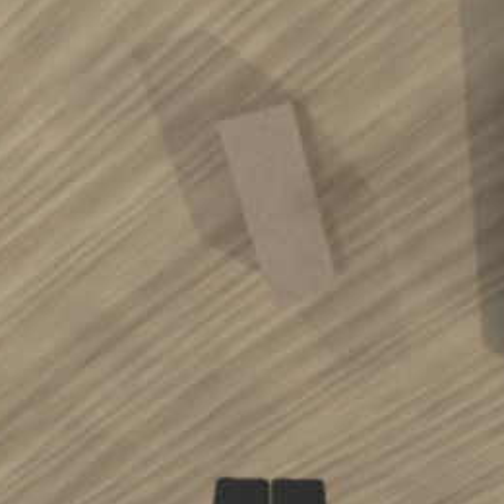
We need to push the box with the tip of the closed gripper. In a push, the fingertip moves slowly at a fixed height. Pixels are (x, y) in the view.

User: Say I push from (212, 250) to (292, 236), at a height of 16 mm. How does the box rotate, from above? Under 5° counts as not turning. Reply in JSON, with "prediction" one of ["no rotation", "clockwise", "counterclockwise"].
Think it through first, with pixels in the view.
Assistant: In the view, it goes mostly right.
The center of mass is at (281, 201).
The push's line passes below the center of mass.
Pushing right, below the center of mass, turns it counterclockwise.
Answer: {"prediction": "counterclockwise"}
